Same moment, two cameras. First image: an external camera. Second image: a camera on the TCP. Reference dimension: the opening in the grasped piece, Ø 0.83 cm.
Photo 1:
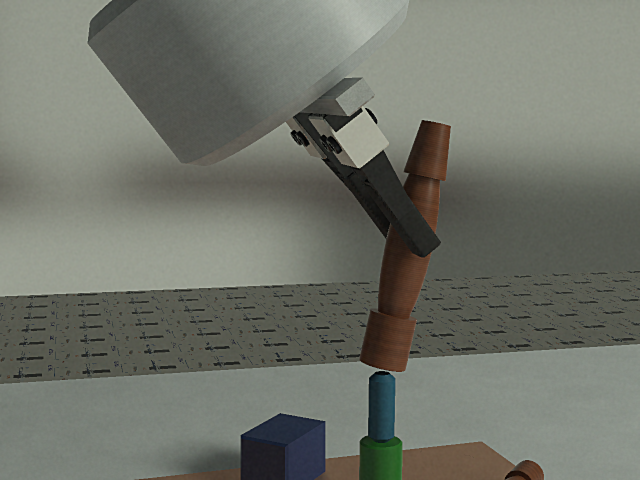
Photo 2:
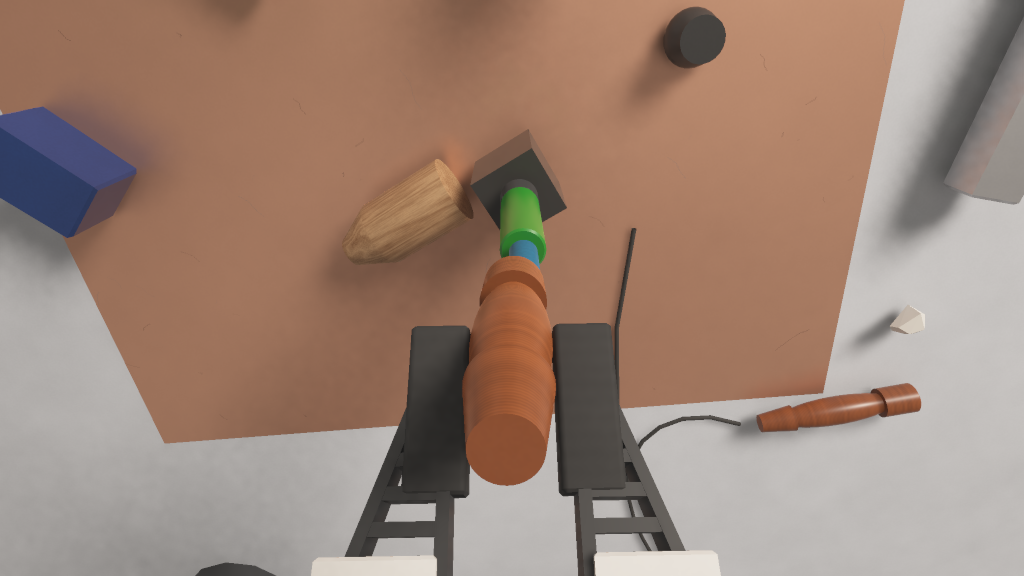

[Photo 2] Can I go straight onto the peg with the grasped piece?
No. Swing the grasped piece's tail end 13 deg to the far side, pivoting on its leading end. Shift the grasped piece 3 mm right and 1 mm to the far side. Then push it straight on.
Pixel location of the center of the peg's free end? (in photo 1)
(382, 373)
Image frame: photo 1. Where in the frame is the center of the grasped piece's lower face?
(382, 365)
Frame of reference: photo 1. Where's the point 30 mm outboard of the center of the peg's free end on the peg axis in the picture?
(383, 276)
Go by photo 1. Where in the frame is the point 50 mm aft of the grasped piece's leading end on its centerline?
(417, 205)
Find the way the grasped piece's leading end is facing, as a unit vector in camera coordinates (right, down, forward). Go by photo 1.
[-0.21, 0.97, 0.07]
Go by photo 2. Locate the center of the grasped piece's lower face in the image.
(514, 284)
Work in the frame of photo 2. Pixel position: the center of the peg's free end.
(525, 284)
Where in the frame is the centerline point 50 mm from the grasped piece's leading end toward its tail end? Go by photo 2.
(510, 363)
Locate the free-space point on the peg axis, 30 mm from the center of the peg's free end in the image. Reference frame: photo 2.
(530, 352)
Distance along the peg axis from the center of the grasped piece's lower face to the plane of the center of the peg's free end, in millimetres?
2 mm
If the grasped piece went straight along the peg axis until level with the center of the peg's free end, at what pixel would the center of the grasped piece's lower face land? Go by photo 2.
(513, 281)
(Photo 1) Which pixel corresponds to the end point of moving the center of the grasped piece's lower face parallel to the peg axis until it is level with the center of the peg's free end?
(382, 370)
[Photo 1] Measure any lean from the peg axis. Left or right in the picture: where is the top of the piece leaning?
Right
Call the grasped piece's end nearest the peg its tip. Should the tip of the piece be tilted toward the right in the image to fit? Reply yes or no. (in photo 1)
yes
